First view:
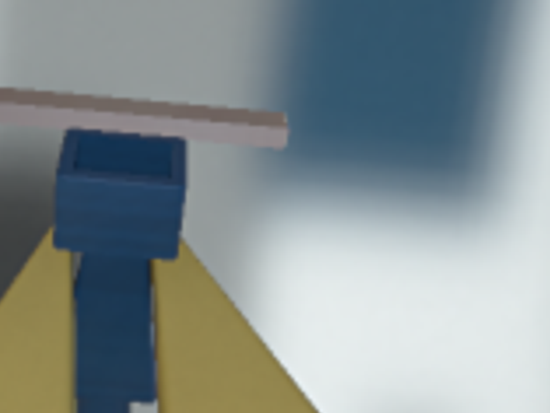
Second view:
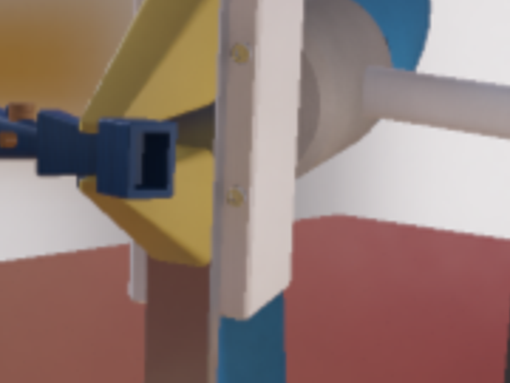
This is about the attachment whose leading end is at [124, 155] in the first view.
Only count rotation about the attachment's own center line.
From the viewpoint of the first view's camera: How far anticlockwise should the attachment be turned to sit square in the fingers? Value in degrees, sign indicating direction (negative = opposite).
5.1
